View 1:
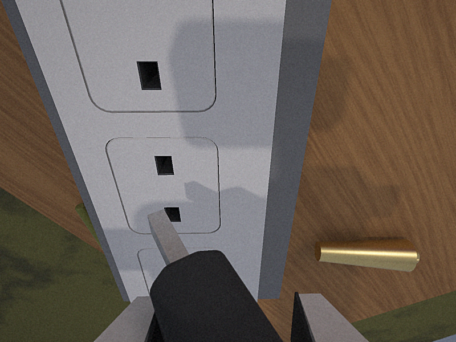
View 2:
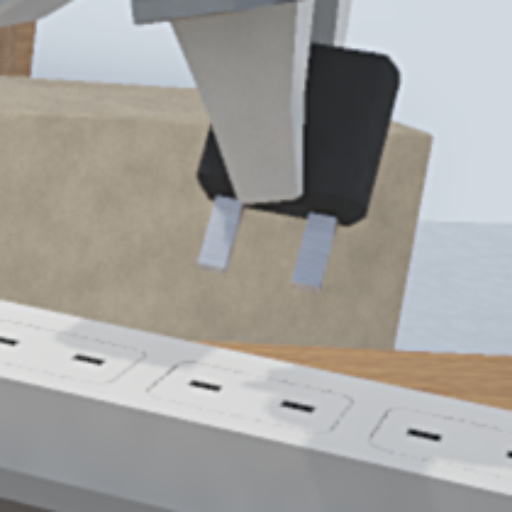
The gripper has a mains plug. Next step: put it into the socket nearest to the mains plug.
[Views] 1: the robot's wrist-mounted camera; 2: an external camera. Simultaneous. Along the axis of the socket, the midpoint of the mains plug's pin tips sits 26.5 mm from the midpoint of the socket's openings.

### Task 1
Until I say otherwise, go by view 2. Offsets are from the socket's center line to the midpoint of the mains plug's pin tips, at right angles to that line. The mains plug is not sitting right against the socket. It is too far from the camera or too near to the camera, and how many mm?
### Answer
Too far from the camera, by 4 mm.
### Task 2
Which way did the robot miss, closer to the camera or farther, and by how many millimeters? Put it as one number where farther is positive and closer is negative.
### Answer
+4 mm
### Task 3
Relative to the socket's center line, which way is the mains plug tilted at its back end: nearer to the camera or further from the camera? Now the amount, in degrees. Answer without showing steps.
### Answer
28.8° further
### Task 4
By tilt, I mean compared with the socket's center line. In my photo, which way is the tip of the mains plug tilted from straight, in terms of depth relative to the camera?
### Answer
Toward the camera
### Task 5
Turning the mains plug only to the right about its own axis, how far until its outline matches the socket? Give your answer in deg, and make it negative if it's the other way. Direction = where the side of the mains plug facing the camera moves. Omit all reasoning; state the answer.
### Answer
0.0
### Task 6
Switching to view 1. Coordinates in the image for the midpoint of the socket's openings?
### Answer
(168, 191)
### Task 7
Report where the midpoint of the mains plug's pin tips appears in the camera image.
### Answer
(163, 249)
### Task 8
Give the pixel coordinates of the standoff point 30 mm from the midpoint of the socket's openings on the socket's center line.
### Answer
(150, 268)
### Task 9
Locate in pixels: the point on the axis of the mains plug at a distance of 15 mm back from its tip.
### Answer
(185, 296)
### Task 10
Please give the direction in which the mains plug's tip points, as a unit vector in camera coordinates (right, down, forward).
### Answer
[-0.50, -0.51, 0.69]
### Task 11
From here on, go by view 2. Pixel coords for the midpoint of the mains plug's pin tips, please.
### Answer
(258, 279)
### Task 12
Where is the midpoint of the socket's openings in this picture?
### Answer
(251, 396)
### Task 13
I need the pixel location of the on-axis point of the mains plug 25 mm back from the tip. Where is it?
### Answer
(285, 178)
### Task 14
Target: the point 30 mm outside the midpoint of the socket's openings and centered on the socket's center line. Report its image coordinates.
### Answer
(271, 269)
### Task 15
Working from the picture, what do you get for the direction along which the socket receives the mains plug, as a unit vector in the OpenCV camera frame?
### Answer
[-0.12, 0.95, 0.28]
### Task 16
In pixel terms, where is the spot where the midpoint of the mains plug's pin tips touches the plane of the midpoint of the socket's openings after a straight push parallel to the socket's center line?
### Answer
(240, 389)
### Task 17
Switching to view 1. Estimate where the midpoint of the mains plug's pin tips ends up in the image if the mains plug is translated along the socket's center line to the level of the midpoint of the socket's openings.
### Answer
(176, 184)
